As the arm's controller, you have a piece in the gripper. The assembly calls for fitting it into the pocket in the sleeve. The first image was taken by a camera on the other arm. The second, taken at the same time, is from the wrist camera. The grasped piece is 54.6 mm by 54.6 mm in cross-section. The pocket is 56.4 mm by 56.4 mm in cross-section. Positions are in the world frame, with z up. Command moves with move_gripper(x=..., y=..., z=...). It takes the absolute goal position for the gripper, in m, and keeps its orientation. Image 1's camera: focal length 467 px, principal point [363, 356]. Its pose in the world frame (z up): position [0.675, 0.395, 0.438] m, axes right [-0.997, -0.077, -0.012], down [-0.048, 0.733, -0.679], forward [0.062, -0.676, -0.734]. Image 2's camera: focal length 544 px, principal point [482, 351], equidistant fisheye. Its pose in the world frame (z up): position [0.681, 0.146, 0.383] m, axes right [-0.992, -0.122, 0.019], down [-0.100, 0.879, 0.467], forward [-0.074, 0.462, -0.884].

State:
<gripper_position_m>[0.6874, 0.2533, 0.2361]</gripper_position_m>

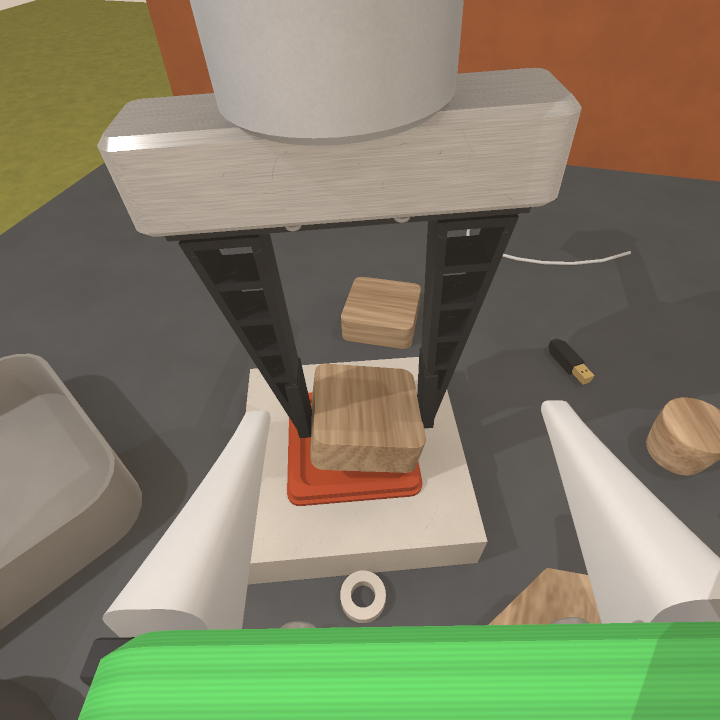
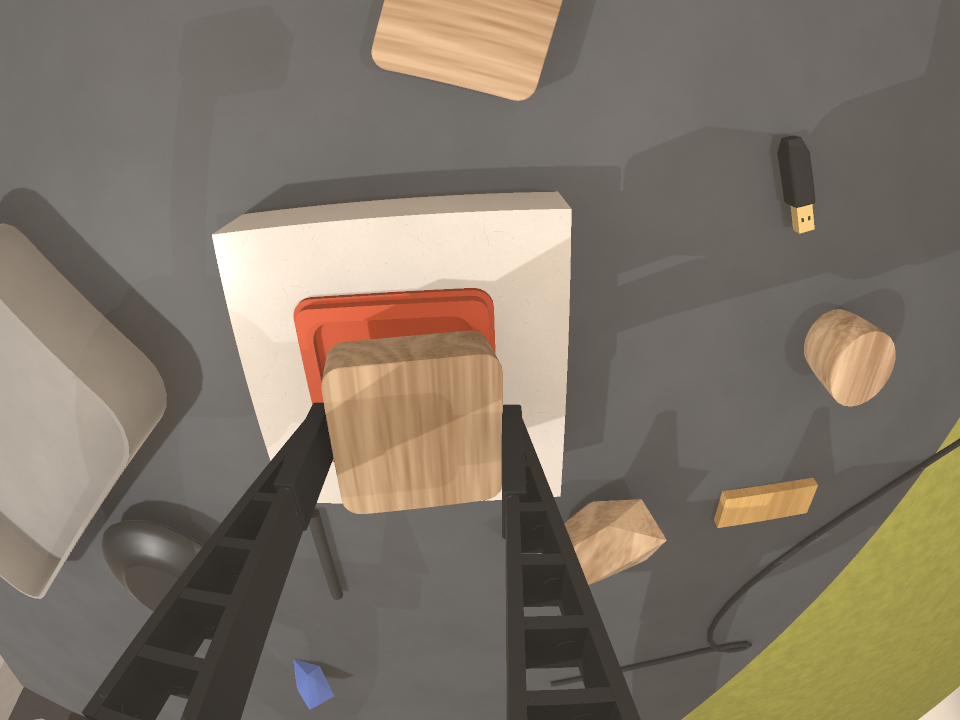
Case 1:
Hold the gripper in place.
move_gripper(x=0.6874, y=0.2533, z=0.2361)
